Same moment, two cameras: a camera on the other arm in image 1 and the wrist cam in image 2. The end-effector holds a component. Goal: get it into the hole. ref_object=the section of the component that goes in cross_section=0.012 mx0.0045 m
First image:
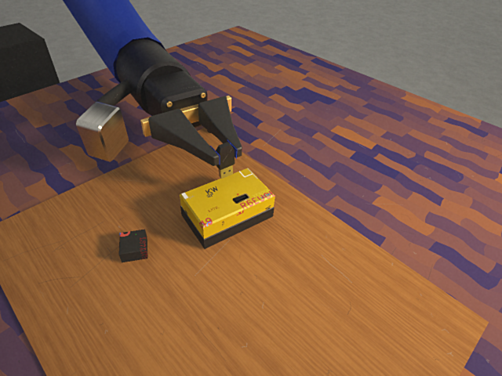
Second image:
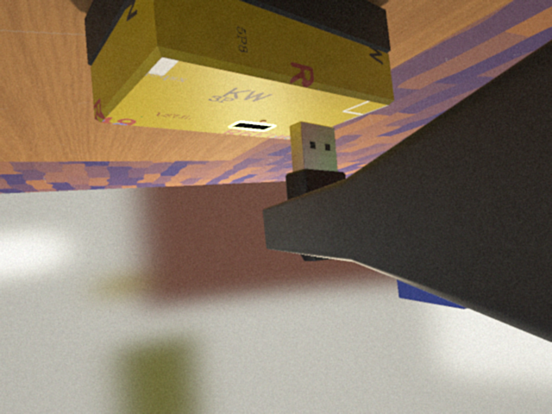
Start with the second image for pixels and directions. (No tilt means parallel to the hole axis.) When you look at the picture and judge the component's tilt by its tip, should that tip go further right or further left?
The tip should go further left.

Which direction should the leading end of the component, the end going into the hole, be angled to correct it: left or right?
left

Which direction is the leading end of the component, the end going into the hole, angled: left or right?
right

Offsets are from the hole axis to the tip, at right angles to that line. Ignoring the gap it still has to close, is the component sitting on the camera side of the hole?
Yes

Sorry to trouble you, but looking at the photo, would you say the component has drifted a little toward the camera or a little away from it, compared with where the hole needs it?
toward

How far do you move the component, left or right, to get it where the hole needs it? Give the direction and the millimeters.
16.6 mm left

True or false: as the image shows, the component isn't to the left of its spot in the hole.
True
